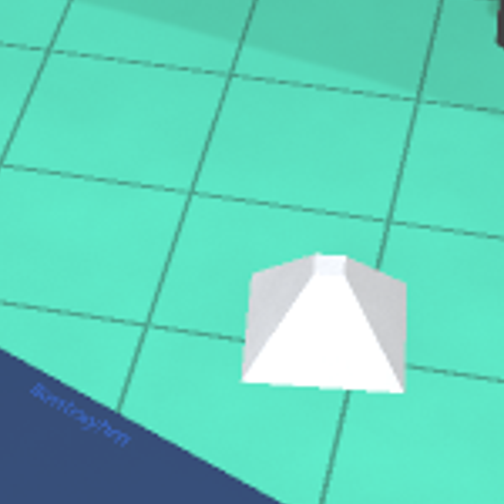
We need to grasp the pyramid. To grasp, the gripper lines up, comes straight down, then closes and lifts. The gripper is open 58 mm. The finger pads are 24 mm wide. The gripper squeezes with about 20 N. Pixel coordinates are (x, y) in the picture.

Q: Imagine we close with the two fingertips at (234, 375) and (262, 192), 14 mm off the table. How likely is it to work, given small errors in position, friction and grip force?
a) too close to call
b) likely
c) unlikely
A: a
